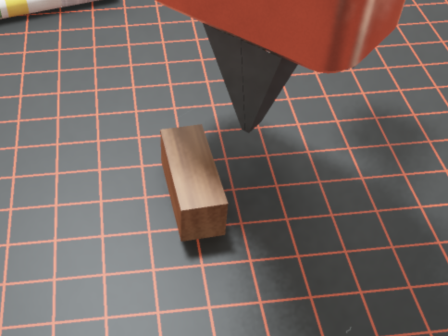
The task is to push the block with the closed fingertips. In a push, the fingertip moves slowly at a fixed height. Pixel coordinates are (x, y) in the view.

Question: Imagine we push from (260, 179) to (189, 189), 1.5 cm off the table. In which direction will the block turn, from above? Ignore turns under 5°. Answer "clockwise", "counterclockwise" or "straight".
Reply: clockwise

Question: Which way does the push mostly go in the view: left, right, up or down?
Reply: left
